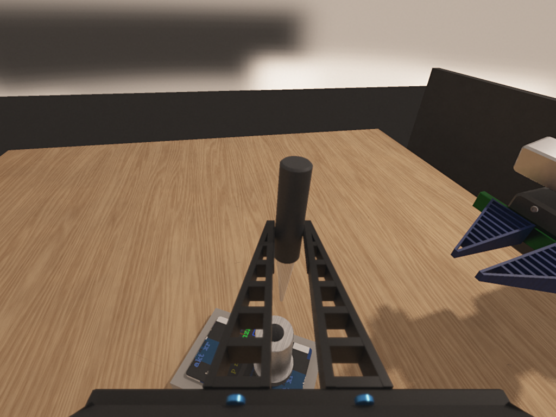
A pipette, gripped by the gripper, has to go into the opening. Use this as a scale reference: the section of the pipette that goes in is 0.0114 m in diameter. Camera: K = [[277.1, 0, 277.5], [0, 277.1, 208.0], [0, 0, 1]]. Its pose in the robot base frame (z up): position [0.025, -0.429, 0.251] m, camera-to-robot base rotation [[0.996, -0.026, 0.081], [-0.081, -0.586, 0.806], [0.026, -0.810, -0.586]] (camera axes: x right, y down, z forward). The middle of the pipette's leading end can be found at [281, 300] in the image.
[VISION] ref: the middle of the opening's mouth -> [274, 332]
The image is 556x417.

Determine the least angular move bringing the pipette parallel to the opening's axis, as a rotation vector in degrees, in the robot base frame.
[0, -2, 0]
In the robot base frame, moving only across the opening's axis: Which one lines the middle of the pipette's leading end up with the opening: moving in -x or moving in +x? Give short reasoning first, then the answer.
Move right ≈ -3.8 mm, along [0.99, -0.12, 0.00]
Move away from the camera ≈ -2.9 mm, along [0.12, 0.99, 0.00]
x: -3.8 × 0.99 + -2.9 × 0.12 = -4.1 mm
Answer: -x
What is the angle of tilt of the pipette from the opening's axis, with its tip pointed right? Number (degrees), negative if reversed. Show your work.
Tip at [281, 300]
50 mm back along its center line: [287, 244]
If it were straight, that would be at [284, 244]
The difference has a component of 3.1 px right
At about 1.82 px/mm, that's 3.1 / 1.82 = 1.7 mm
Its back end leans asin(1.7 / 50) = 2° that way, so its tip points left
Answer: -2
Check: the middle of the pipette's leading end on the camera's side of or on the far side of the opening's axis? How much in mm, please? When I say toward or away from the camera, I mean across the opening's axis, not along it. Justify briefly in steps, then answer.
Tip at [281, 300], opening at [274, 332]
Gap along the axis ≈ 34.0 mm
Pushed straight in, it lands at [279, 329]
Its miss has a component of 3.8 px away from the camera
Scale that way ≈ 1.31 px/mm
Offset = 3.8 / 1.31 = 2.9 mm
Answer: 2.9 mm to the far side
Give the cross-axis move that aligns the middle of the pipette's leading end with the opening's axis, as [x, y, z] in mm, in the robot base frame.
[-4.1, -2.4, 0.0]
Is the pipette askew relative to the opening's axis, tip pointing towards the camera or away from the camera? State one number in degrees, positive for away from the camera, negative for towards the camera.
0
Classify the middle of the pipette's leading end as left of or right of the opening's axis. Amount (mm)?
3.8 mm right
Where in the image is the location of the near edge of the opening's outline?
[274, 341]
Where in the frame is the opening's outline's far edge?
[275, 323]
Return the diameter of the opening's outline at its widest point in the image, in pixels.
19
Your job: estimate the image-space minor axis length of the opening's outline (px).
18
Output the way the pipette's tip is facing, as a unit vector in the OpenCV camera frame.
[-0.06, 0.81, 0.59]
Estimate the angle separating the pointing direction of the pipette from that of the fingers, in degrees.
90
